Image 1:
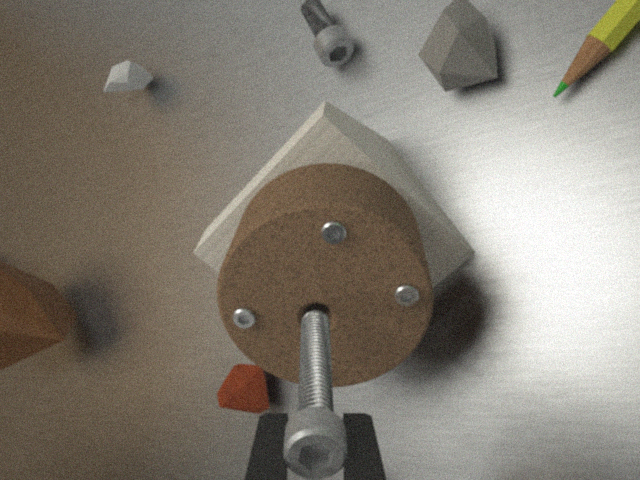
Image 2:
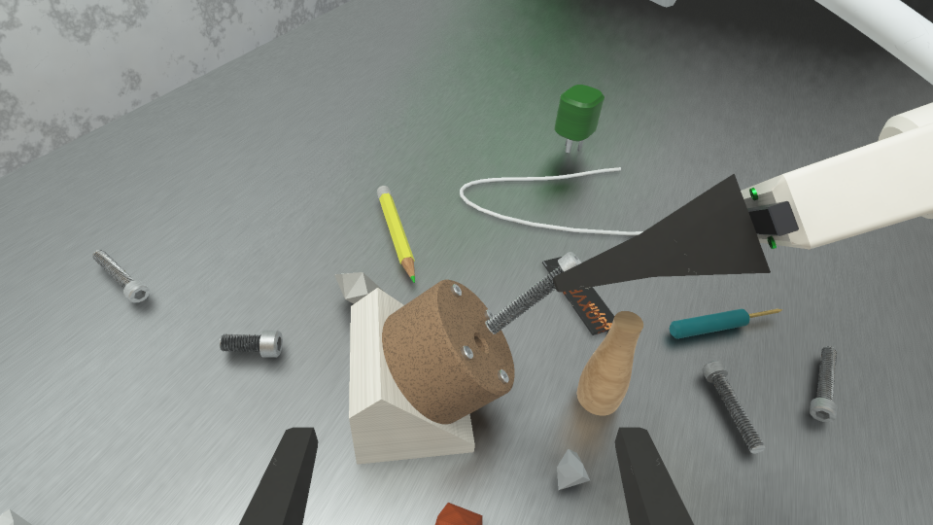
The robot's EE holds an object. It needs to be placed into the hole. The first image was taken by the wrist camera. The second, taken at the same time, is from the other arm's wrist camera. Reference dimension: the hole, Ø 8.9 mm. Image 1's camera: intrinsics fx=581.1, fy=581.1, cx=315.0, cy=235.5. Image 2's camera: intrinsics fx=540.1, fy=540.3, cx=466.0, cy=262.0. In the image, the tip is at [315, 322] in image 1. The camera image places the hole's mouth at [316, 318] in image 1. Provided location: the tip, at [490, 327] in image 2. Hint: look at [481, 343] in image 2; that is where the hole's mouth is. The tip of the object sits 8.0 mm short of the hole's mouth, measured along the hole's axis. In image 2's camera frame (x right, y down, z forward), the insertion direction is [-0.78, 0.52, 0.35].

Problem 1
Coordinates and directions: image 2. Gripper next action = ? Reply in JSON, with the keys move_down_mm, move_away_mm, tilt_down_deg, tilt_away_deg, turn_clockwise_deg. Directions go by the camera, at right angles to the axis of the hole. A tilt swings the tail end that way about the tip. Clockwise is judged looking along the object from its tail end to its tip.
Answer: {"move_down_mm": 4.1, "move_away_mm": 0.0, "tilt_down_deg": 5, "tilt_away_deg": -3, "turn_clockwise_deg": 0}
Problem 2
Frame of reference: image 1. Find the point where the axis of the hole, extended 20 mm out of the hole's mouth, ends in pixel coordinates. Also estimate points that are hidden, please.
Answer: [312, 361]
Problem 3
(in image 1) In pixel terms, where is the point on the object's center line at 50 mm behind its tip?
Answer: [315, 447]
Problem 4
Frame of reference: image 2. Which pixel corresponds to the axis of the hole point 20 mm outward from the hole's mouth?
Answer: [515, 323]
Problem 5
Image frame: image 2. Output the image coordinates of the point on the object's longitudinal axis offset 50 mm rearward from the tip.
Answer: [574, 265]
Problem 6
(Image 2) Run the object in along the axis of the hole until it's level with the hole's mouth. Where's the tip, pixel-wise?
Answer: [477, 335]
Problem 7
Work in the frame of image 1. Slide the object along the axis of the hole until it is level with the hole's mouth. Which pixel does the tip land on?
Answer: [317, 306]
